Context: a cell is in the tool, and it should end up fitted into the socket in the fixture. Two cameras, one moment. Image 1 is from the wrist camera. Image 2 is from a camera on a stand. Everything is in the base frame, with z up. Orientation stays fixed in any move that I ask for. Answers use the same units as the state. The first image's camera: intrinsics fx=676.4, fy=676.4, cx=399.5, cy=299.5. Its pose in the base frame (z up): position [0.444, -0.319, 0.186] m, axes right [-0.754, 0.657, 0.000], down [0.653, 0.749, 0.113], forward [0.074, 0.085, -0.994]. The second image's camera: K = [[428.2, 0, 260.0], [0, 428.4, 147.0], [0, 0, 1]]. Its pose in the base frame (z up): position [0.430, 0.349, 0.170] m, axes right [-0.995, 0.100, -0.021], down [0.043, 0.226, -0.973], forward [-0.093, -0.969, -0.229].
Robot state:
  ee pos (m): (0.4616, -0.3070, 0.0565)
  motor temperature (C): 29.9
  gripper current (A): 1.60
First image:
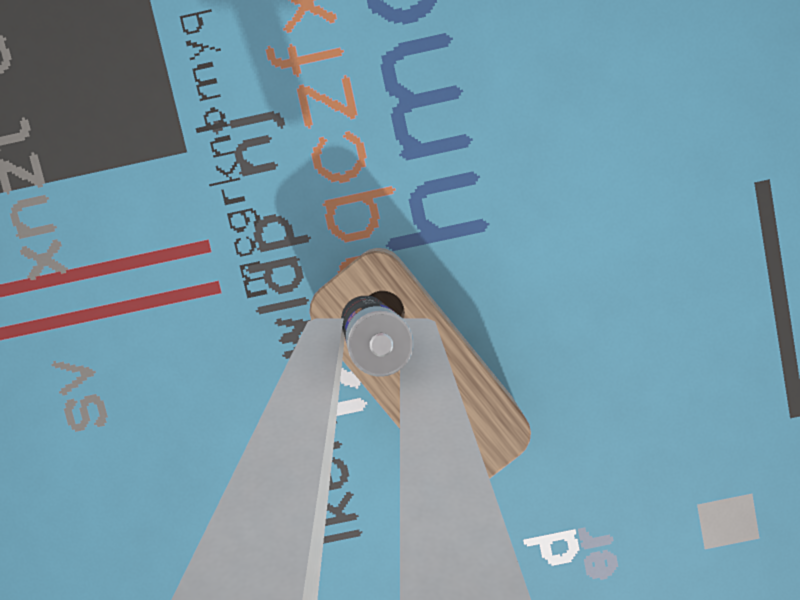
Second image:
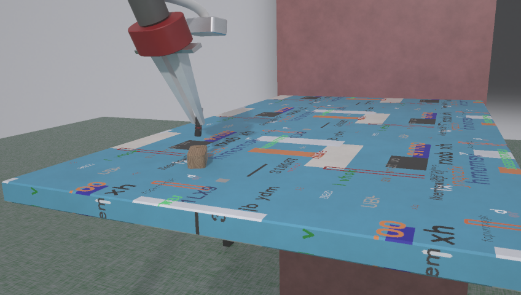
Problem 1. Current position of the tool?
(0.4616, -0.3070, 0.0565)
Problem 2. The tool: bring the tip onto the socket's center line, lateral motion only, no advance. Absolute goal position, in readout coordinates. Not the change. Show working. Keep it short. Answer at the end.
Now at (0.4616, -0.3070, 0.0565)
Move by (-0.0021, 0.0030, 0.0000)
x: 0.4616 - 0.0021 = 0.4595
y: -0.3070 + 0.0030 = -0.3040
z: 0.0565 + 0.0000 = 0.0565
Final answer: (0.4595, -0.3040, 0.0565)
